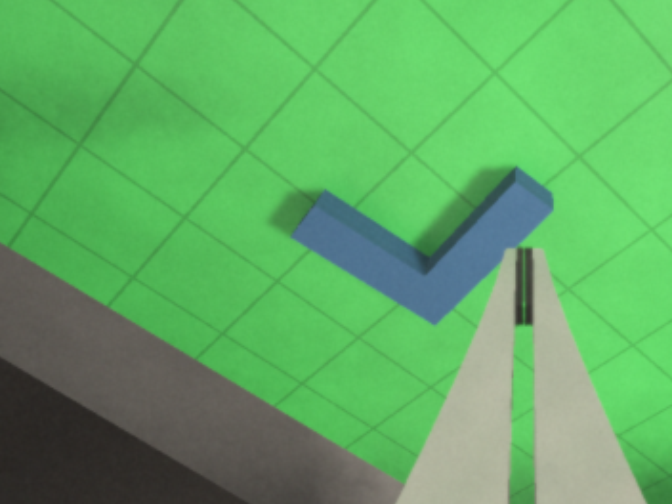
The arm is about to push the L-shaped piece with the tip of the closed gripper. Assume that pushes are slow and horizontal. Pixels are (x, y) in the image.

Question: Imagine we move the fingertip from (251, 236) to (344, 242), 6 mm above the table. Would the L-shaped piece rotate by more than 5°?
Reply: Yes.
